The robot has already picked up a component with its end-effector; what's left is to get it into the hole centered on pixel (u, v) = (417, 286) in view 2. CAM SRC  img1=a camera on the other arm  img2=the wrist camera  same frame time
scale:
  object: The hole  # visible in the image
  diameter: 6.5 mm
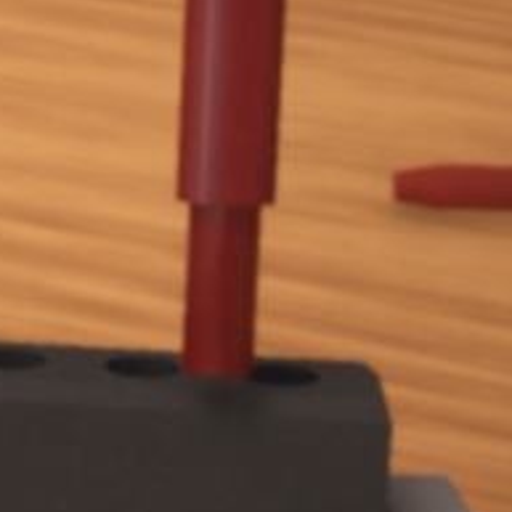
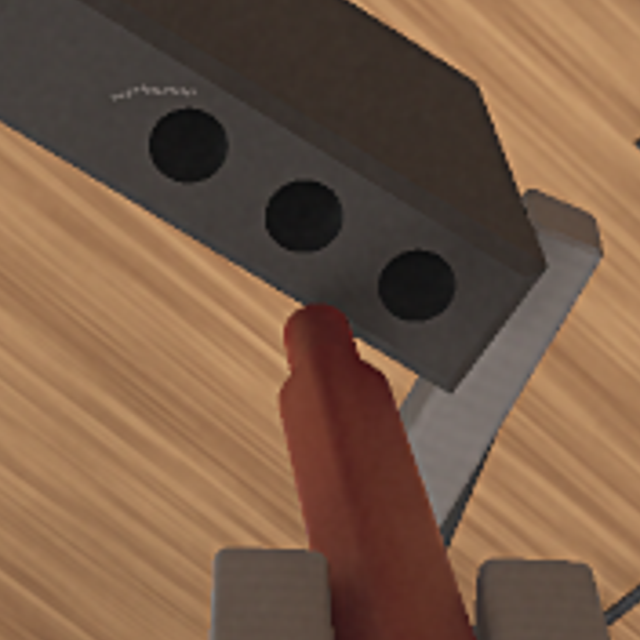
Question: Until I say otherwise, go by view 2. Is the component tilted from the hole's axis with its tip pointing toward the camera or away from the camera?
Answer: away
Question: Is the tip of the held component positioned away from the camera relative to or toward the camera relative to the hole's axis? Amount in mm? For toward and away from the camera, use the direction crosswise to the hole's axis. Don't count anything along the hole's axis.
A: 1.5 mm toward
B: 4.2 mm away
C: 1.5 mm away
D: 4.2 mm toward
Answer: C
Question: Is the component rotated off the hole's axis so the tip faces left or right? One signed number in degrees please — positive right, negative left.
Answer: -2.7
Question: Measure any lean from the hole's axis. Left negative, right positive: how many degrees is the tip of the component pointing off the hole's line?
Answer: -2.7°
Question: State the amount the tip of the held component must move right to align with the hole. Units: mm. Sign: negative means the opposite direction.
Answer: 8.9
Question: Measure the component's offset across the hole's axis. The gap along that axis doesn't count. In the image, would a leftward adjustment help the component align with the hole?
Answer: No
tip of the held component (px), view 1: [217, 369]
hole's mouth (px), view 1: [279, 374]
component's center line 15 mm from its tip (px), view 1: [226, 182]
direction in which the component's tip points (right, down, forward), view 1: [-0.02, 0.99, 0.14]
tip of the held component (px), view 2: [316, 334]
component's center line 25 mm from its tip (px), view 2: [350, 453]
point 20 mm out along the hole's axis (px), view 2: [442, 388]
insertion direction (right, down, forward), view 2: [-0.02, -0.34, 0.94]
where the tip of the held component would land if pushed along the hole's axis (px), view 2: [315, 323]
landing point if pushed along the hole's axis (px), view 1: [215, 396]
